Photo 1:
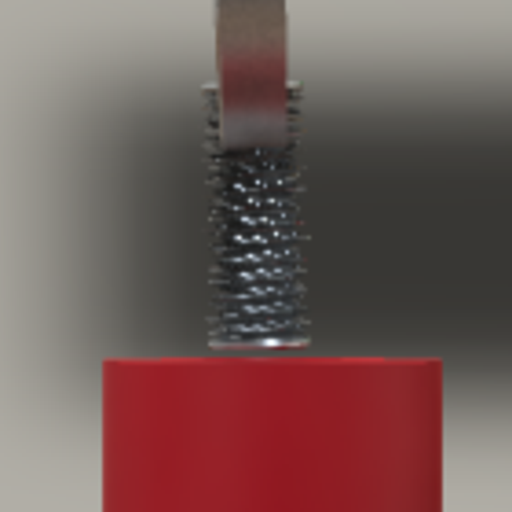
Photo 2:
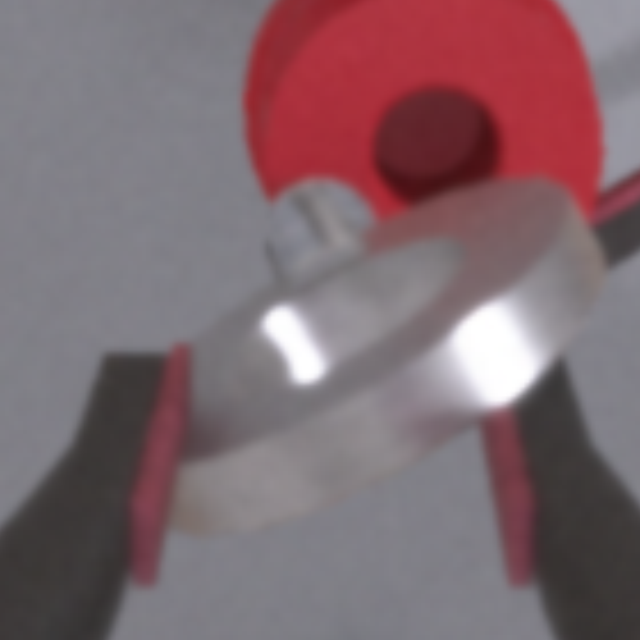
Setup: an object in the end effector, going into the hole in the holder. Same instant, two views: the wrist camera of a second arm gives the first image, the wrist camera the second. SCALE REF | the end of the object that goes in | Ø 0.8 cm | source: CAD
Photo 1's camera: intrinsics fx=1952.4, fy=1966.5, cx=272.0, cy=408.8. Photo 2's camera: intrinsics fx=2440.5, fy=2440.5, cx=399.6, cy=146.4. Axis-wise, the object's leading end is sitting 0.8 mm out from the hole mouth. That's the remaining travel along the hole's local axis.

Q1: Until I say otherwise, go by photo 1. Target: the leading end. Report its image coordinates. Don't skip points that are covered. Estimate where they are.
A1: (259, 347)
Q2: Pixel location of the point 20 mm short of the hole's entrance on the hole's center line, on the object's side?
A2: (272, 69)
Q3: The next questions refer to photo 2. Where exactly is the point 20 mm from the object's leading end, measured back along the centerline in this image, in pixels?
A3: (345, 308)
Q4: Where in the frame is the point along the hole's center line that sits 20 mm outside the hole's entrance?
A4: (460, 215)
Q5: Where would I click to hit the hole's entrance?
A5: (435, 152)
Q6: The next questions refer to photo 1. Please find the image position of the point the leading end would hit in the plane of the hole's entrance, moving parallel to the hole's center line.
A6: (259, 357)
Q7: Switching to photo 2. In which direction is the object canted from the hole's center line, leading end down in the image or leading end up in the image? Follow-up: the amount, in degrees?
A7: Up, 0.4°
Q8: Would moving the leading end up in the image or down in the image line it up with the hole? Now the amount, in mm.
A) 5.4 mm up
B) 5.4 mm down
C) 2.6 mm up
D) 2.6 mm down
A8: A
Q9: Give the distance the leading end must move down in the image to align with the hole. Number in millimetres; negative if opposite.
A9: -5.4
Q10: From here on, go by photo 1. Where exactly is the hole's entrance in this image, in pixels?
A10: (272, 360)
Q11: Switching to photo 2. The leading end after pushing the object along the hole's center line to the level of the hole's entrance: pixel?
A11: (319, 230)
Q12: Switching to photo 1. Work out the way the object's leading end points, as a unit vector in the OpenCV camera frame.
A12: [0.03, 1.00, 0.08]
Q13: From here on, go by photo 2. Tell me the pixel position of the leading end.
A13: (319, 232)
